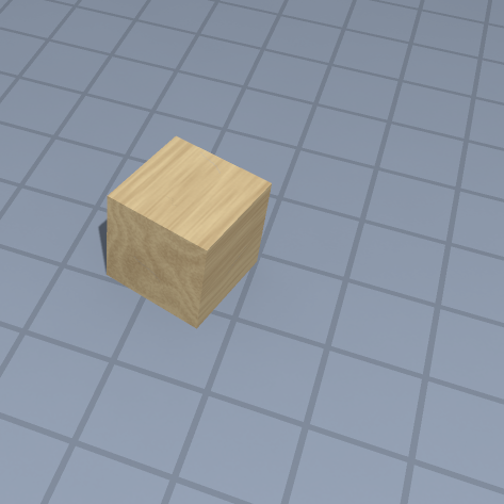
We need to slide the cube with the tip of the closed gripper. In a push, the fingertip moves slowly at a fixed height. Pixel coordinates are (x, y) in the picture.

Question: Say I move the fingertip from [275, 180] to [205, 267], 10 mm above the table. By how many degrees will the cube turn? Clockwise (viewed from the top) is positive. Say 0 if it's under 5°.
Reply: 30
